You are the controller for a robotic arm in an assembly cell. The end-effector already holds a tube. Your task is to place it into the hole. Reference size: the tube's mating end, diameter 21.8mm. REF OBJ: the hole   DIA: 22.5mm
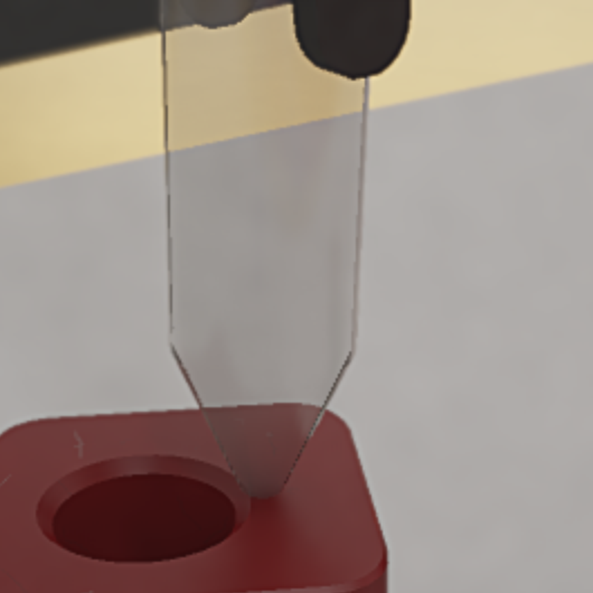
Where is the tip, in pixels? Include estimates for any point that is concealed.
[261, 485]

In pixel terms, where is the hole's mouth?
[143, 506]

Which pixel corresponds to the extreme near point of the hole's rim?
[143, 554]

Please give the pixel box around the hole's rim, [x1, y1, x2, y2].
[51, 461, 235, 555]

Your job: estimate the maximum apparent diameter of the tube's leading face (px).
44 px

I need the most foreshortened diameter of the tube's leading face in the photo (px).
24 px

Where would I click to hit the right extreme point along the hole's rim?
[235, 501]

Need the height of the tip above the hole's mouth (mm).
1.0 mm

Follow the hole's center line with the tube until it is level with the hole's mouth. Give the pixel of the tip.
[261, 492]

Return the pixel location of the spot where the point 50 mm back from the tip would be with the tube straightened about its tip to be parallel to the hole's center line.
[248, 72]

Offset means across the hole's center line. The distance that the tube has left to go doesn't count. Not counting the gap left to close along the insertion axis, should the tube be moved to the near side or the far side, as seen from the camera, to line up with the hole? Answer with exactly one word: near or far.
near

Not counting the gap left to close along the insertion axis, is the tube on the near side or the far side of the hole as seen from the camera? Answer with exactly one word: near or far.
far

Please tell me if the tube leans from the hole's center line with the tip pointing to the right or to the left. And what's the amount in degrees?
Left, 2°

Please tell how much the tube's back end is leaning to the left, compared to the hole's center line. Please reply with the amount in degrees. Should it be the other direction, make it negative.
-2

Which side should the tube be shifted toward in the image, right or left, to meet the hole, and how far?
Left, 14.5 mm

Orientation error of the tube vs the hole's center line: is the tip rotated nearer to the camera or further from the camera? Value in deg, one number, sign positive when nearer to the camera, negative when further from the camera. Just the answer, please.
-3

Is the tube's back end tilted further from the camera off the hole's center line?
No
